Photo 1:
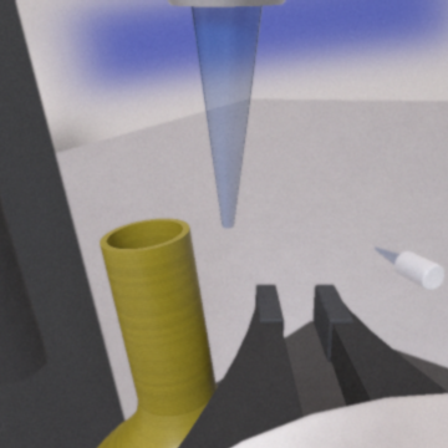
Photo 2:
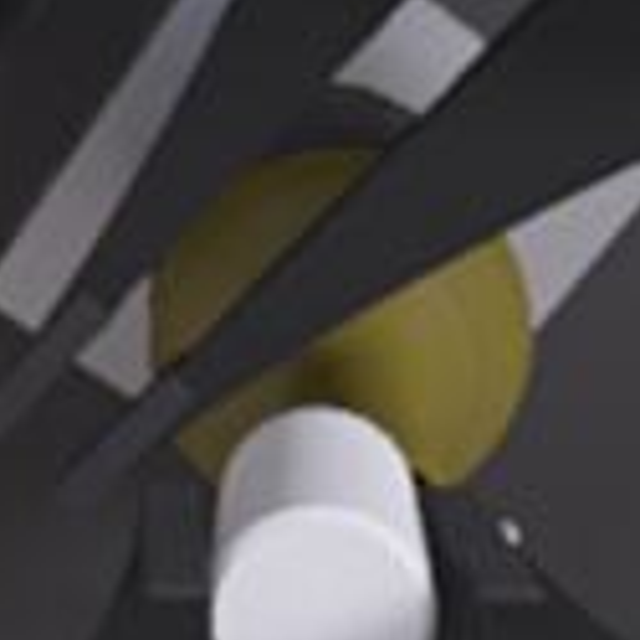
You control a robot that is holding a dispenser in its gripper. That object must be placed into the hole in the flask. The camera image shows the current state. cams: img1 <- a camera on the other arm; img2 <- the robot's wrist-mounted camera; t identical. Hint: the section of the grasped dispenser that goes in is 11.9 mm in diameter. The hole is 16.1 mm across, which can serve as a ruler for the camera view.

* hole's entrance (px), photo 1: [144, 234]
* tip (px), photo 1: [228, 226]
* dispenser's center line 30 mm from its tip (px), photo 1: [227, 63]
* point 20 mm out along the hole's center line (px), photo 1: [125, 137]
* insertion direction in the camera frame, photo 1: [0.13, 0.89, 0.44]
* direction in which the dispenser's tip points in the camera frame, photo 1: [0.01, 0.88, 0.48]
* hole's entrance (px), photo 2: [381, 517]
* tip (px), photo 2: [314, 410]
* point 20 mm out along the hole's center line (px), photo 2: [398, 584]
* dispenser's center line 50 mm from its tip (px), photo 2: [316, 530]
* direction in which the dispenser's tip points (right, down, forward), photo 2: [0.11, -0.31, 0.94]
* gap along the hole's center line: 1.3 mm
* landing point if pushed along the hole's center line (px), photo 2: [313, 406]
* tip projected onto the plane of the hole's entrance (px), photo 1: [228, 232]
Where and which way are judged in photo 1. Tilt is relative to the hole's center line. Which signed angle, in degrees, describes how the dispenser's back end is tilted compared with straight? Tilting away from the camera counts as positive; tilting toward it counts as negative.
-3°
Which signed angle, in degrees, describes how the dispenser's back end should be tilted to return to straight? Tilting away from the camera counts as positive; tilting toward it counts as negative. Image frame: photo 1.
+3°
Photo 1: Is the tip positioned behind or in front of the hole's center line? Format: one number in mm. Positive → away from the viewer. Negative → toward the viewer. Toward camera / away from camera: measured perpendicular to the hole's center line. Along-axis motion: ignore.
-7.2
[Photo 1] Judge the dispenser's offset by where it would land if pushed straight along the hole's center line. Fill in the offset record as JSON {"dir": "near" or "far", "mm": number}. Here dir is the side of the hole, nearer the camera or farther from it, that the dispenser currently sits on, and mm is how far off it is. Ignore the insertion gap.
{"dir": "near", "mm": 7.2}
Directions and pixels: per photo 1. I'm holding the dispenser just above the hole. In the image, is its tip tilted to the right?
No
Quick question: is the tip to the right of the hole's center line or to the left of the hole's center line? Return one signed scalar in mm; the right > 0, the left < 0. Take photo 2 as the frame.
-5.6
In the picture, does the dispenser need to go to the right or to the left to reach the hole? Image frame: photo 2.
It needs to go to the right.
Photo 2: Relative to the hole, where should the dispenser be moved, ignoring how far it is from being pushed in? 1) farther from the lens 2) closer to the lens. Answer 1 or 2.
1
